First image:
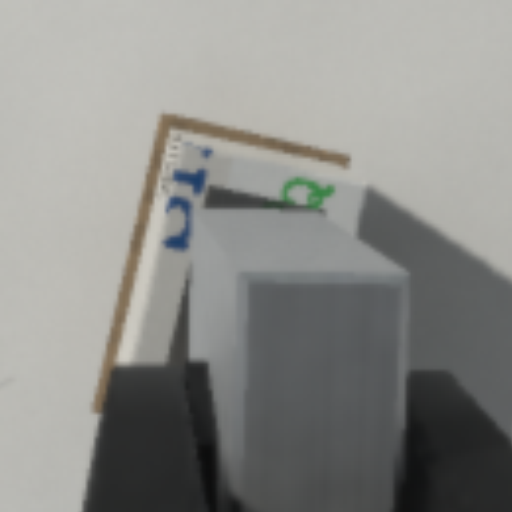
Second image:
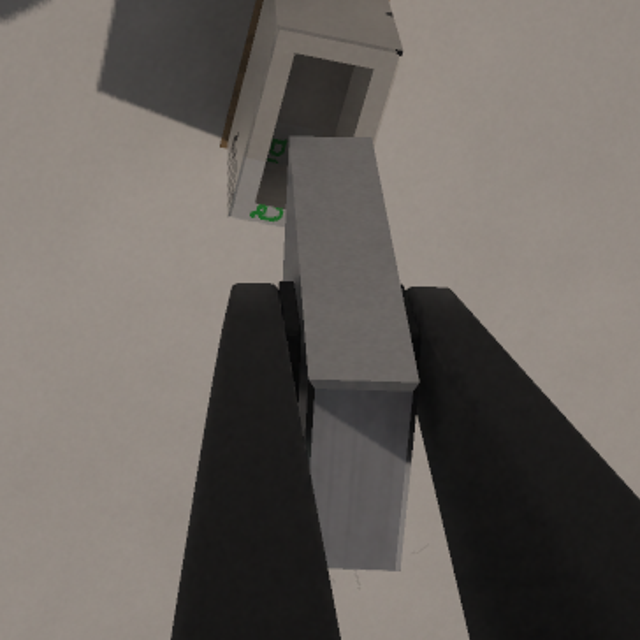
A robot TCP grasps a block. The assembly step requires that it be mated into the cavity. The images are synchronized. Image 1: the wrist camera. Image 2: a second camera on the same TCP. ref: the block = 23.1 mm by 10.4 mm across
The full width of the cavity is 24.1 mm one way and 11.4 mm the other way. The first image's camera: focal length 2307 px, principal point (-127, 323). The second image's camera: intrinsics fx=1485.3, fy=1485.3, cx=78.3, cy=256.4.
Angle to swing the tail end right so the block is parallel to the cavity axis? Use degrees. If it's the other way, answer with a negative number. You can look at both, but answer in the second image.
0

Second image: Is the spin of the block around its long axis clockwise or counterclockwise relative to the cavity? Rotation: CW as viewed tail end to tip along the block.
Counterclockwise

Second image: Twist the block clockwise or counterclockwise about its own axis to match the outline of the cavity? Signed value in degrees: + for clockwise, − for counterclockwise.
12

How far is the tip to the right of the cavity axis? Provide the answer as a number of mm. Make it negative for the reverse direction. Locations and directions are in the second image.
0

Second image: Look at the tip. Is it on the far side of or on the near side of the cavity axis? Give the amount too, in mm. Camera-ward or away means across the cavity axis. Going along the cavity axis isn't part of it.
1 mm to the far side

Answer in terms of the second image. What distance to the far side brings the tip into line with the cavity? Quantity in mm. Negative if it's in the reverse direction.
-1
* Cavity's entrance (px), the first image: (237, 320)
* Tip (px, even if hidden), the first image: (249, 343)
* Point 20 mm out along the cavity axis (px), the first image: (253, 350)
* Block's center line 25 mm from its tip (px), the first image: (274, 385)
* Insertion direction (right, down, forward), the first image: [0.09, -0.13, 0.99]
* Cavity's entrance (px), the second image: (312, 137)
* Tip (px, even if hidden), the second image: (325, 215)
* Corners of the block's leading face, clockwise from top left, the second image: (293, 138), (366, 139), (355, 287), (286, 286)
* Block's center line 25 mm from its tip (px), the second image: (336, 313)
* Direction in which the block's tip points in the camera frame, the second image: [0.09, -0.48, 0.87]
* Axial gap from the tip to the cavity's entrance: 23 mm
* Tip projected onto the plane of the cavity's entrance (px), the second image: (316, 144)
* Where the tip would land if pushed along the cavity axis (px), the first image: (232, 309)
